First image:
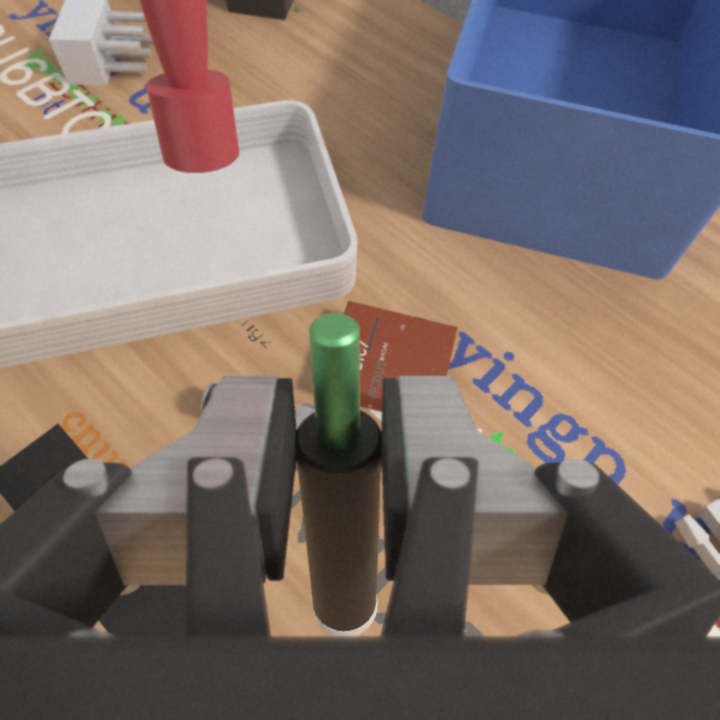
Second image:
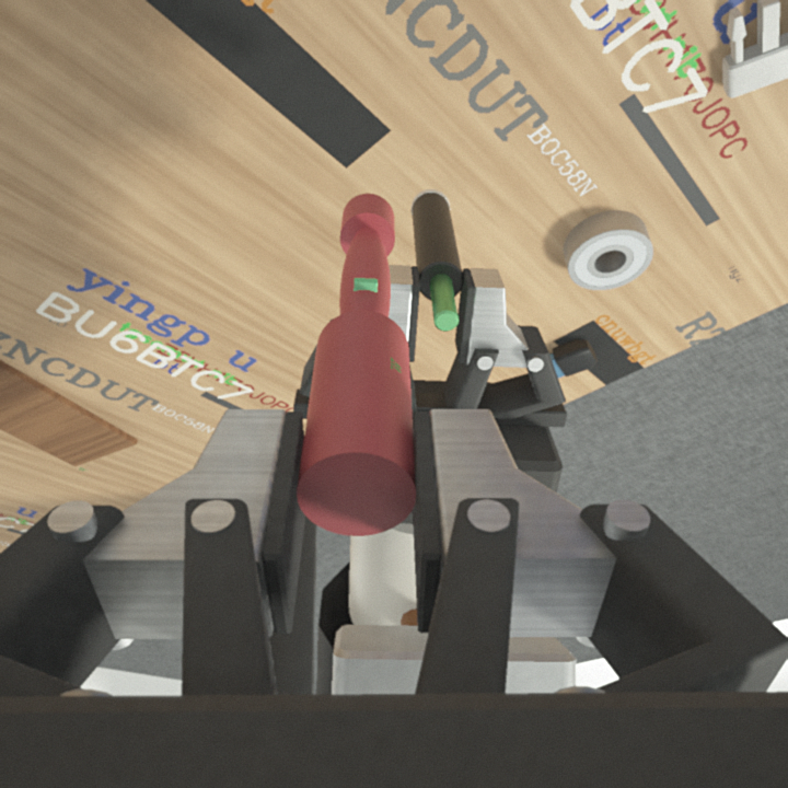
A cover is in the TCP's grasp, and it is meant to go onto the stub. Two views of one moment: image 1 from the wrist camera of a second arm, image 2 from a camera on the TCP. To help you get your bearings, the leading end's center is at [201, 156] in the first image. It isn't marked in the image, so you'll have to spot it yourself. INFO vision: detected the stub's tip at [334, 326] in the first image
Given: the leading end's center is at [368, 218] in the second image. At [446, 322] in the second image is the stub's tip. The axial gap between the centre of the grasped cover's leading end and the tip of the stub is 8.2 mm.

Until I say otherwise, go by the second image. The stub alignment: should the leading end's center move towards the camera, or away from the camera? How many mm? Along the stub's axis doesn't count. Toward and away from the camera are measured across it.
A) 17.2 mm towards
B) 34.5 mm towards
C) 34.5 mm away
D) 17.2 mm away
C
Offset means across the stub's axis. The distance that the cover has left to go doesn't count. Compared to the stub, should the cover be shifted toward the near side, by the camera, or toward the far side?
Toward the far side, 34.5 mm.
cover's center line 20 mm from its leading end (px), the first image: [176, 16]
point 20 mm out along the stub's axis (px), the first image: [328, 183]
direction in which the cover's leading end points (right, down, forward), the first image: [0.00, 0.73, 0.68]
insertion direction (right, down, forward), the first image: [0.00, 0.73, 0.68]
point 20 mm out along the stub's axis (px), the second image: [452, 365]
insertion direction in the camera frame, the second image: [-0.01, -0.61, 0.79]
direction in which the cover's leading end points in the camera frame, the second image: [-0.01, -0.61, 0.79]
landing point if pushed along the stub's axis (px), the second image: [369, 204]
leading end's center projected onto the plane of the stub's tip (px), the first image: [210, 203]
